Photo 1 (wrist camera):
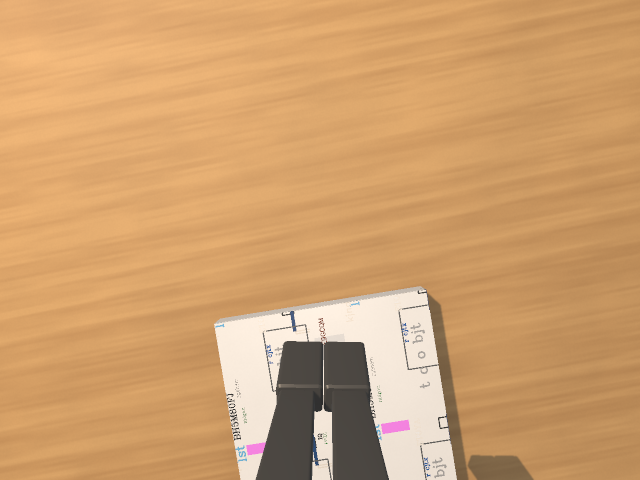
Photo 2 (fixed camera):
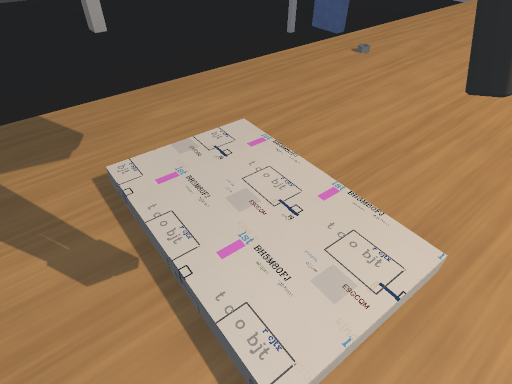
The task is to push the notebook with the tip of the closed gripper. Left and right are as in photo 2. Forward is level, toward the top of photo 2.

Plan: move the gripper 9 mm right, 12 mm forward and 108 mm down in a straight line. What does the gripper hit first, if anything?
The notebook
